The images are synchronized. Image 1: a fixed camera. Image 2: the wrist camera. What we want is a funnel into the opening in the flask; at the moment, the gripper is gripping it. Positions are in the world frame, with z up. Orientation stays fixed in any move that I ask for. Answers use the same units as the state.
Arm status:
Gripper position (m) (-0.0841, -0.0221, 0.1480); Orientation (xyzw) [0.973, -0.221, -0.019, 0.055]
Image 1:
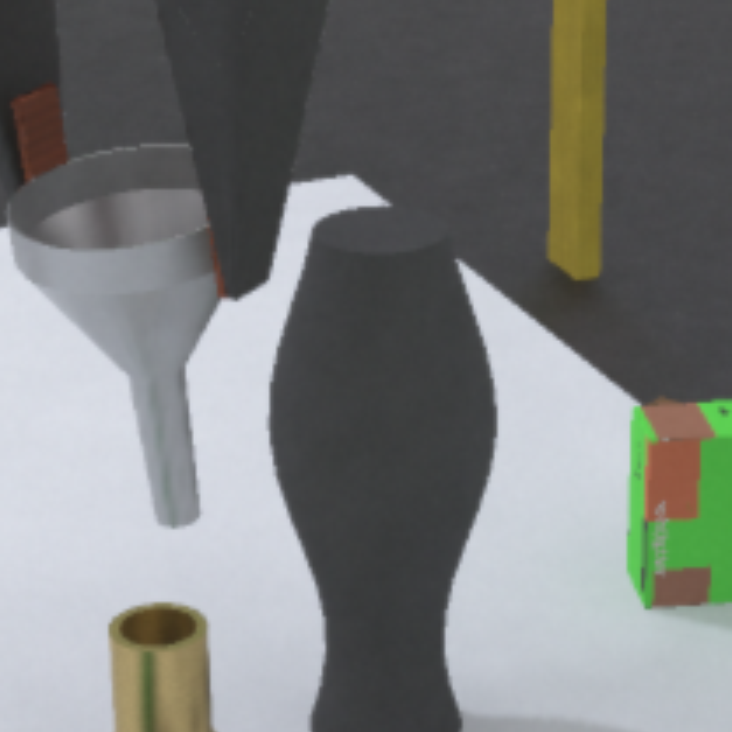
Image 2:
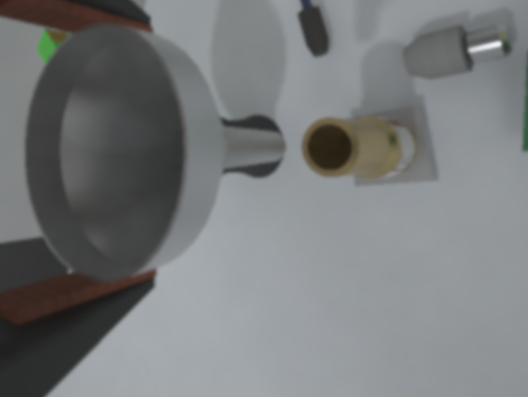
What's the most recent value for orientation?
[0.973, -0.221, -0.019, 0.055]

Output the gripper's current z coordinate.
0.1480 m

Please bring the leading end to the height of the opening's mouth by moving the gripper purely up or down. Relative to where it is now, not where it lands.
(0.0000, 0.0000, -0.0250)
